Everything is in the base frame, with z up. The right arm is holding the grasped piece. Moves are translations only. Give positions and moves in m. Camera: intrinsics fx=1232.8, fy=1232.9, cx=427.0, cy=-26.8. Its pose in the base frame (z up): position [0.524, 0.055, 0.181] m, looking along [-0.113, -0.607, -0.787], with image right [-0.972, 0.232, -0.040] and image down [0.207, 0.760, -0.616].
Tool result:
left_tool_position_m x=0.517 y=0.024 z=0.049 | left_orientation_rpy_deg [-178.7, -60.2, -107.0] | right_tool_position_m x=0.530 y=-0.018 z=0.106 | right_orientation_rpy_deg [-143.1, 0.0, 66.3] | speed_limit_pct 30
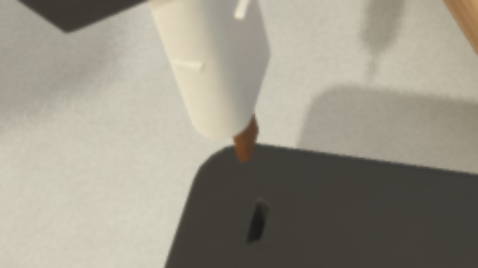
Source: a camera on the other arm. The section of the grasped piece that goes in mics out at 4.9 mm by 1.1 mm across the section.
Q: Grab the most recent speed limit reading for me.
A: 30%

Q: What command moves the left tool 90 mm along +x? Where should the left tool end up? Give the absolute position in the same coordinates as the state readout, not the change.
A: x=0.607 y=0.024 z=0.049
